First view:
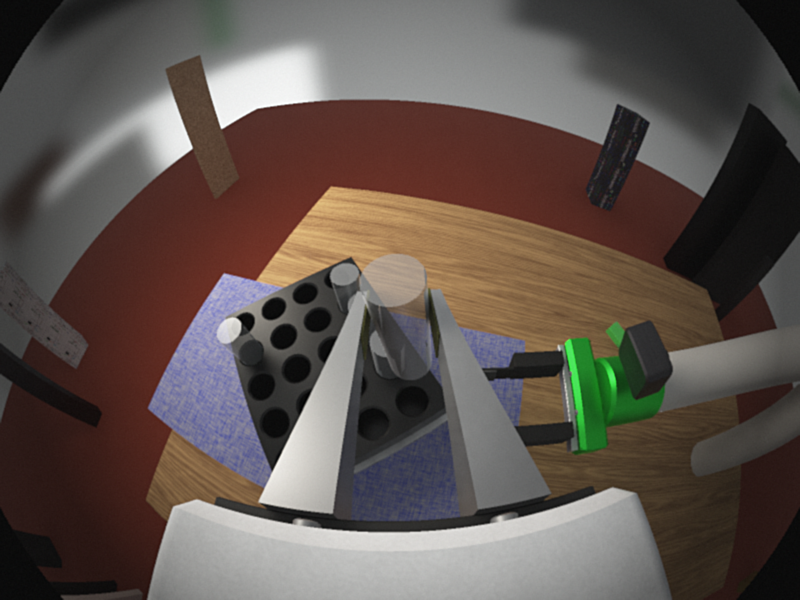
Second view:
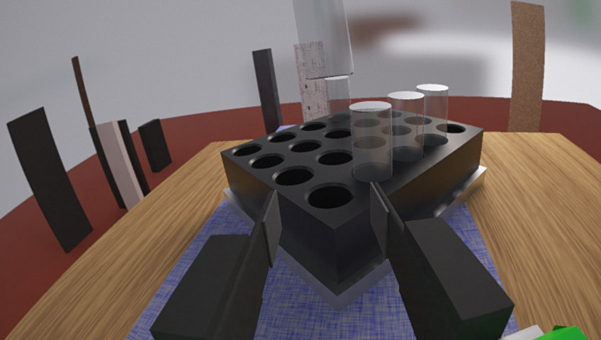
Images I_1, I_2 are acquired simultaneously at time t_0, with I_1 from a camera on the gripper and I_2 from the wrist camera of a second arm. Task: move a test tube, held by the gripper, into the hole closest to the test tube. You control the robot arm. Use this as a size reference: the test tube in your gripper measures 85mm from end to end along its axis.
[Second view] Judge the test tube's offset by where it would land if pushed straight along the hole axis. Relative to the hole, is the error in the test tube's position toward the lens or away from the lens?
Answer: Away from the lens
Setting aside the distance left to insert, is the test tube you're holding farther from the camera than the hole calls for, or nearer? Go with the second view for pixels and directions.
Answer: Farther
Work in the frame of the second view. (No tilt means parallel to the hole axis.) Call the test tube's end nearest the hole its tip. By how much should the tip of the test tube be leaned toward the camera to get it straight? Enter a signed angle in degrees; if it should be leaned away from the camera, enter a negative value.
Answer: -5.9°
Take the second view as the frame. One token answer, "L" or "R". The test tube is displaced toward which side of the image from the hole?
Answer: R
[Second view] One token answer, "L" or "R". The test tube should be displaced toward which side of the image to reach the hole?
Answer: L
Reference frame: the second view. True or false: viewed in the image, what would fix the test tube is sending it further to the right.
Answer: False
